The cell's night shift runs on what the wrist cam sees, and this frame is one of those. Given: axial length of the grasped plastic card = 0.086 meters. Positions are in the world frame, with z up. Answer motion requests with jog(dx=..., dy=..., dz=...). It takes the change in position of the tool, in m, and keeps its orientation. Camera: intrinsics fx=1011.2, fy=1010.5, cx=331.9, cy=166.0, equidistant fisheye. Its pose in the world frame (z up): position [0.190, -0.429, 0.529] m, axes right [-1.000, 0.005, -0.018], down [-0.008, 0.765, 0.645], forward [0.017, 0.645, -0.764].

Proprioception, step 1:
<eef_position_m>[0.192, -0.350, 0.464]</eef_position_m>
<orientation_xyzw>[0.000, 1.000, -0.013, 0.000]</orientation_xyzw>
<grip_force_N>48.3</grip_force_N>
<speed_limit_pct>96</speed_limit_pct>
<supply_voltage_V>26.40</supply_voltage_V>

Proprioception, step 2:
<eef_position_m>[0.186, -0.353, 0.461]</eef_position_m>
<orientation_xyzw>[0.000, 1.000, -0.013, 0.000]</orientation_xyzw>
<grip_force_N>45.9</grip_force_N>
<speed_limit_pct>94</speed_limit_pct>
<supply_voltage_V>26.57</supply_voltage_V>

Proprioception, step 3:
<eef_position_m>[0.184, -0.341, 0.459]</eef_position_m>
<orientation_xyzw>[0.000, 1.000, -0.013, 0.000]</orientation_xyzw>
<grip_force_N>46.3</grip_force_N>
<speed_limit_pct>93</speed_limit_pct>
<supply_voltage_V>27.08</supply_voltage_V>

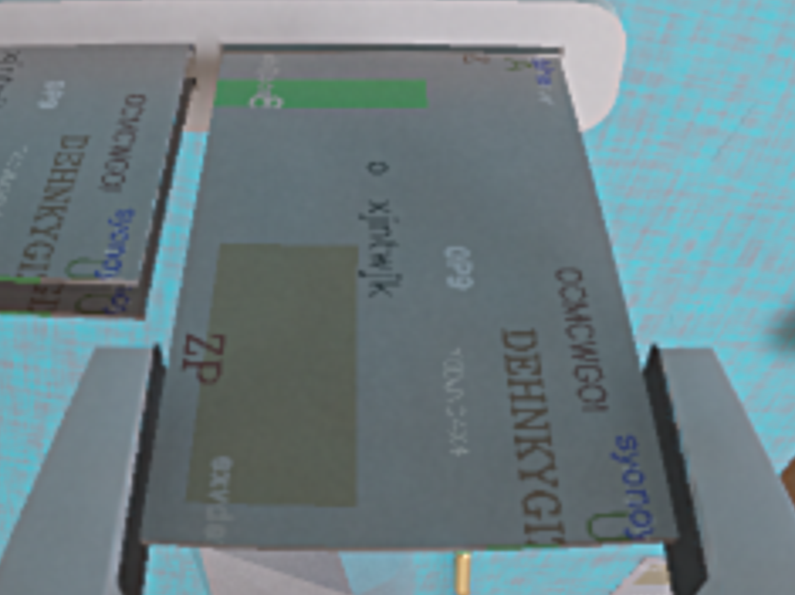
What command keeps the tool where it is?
jog(dx=0.000, dy=0.000, dz=0.000)
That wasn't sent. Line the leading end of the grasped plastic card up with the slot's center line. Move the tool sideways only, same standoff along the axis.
jog(dx=0.000, dy=0.000, dz=0.000)
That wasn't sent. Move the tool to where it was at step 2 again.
jog(dx=0.002, dy=-0.012, dz=0.002)
